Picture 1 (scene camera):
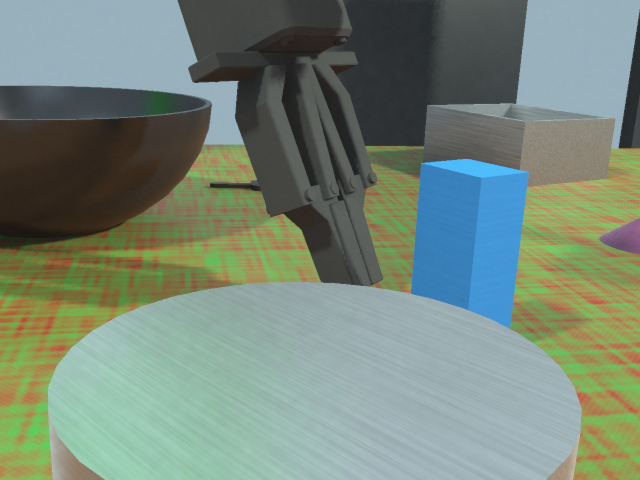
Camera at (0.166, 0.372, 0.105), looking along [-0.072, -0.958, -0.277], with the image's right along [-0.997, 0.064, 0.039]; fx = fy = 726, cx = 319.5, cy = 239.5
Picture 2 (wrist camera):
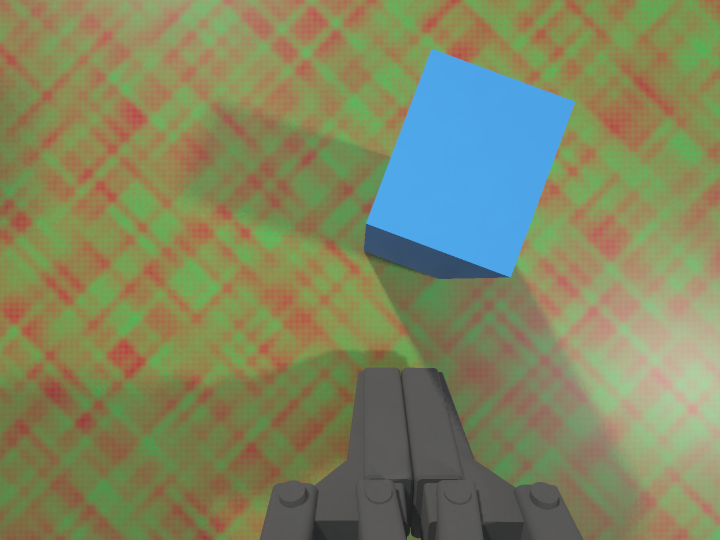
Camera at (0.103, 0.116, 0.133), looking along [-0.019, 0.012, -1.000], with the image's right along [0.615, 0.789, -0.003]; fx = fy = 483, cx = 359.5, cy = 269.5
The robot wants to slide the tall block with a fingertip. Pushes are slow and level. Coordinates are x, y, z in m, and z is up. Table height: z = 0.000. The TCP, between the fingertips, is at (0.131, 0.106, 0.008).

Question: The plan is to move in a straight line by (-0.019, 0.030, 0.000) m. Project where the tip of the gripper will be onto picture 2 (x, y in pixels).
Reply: (446, 264)

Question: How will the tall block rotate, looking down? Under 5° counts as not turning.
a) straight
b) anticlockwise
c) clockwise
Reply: b

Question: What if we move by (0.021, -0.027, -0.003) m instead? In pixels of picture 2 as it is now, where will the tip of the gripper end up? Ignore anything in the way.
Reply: (365, 517)
